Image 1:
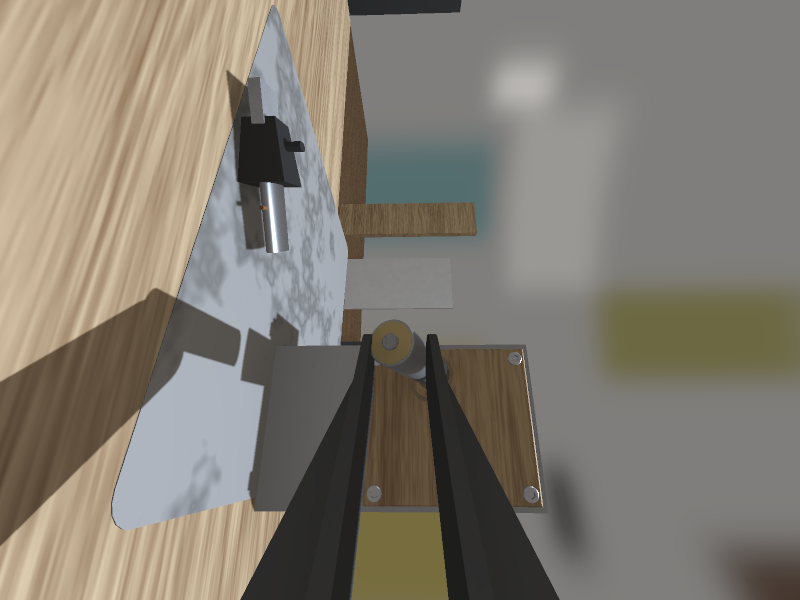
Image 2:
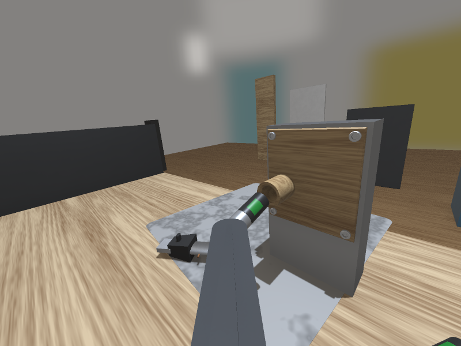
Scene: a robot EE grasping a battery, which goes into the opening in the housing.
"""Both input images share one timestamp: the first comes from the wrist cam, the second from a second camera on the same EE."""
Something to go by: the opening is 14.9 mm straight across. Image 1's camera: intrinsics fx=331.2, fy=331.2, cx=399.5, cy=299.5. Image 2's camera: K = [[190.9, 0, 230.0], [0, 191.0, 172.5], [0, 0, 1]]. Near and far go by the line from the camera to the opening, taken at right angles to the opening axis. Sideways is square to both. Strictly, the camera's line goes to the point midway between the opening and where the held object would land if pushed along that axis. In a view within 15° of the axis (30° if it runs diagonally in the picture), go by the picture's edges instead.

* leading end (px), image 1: (431, 369)
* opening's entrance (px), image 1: (433, 373)
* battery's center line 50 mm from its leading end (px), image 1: (391, 342)
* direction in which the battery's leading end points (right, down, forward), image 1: [0.32, 0.35, 0.88]
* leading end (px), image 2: (261, 199)
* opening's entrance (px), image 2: (267, 194)
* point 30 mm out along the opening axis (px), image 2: (243, 208)
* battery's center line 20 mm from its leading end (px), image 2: (246, 215)
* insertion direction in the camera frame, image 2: [0.71, -0.24, 0.66]
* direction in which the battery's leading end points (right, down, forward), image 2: [0.67, -0.51, 0.54]
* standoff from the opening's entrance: 7.2 mm
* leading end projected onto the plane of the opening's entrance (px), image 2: (267, 196)
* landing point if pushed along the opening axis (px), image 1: (430, 371)
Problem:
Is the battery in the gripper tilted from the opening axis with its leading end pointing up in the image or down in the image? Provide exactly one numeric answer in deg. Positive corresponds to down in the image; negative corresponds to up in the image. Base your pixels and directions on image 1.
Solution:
1
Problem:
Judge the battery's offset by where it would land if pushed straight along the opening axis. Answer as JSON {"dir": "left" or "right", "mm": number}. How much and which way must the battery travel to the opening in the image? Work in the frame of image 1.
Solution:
{"dir": "right", "mm": 1.5}
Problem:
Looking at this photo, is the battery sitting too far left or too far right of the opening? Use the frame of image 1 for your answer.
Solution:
It's sitting too far left.
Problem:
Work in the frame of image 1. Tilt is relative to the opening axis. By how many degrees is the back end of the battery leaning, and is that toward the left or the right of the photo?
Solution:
17°, toward the left.
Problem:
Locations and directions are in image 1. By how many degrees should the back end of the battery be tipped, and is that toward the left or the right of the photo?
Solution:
17°, toward the right.
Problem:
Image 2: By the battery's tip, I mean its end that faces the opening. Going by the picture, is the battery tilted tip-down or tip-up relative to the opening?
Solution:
tip-up
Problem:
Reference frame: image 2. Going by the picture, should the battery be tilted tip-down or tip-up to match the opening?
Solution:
tip-down
